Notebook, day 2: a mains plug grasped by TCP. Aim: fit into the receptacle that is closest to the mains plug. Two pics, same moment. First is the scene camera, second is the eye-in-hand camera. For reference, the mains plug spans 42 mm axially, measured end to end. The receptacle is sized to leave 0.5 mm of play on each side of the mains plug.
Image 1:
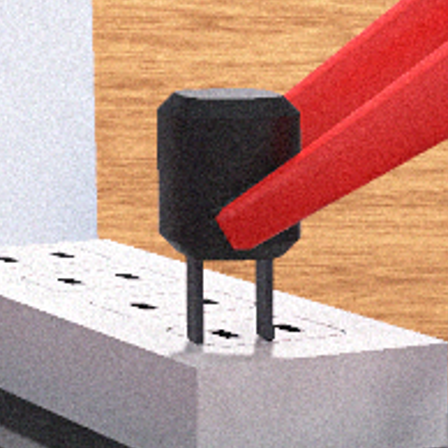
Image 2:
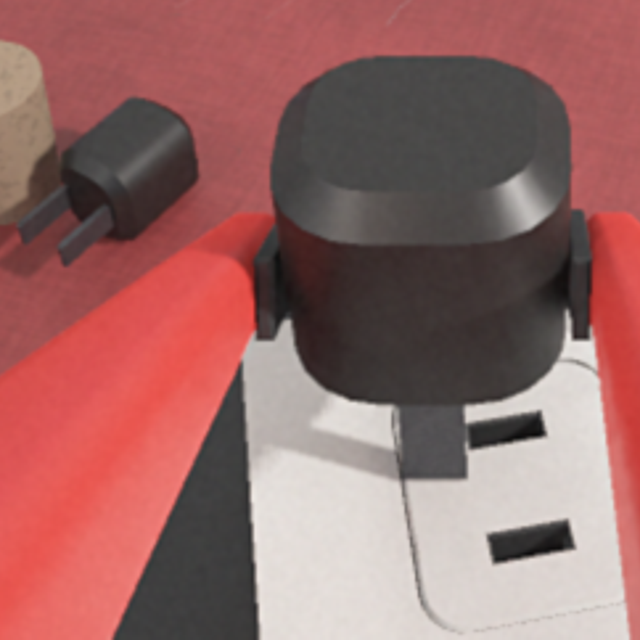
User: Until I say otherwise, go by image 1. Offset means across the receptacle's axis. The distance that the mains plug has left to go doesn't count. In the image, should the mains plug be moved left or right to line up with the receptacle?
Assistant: Right

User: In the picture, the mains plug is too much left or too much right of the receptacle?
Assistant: Too much left

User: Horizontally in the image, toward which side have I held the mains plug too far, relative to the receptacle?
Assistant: The left.

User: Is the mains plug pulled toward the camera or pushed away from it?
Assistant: pulled

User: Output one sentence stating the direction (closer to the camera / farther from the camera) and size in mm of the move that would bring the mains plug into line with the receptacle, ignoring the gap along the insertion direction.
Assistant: Move it 9.8 mm farther from the camera.

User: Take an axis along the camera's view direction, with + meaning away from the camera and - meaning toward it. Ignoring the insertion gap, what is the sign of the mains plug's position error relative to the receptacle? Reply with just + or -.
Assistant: -
